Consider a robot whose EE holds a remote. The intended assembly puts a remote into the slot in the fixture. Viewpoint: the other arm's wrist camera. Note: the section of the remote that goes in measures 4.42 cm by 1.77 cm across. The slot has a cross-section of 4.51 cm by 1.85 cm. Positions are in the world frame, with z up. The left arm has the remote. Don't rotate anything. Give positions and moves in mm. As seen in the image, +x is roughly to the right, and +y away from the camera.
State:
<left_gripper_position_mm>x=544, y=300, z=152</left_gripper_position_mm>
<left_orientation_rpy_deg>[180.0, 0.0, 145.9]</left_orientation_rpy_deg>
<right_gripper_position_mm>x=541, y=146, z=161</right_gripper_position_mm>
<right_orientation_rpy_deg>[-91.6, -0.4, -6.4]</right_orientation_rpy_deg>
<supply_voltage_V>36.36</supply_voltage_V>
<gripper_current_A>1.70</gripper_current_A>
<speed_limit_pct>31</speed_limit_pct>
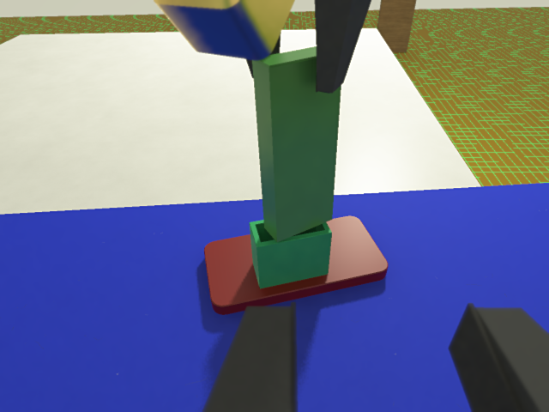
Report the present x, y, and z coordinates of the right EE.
x=541, y=146, z=161

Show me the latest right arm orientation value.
[-91.6, -0.4, -6.4]

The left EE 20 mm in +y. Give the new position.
x=544, y=320, z=152
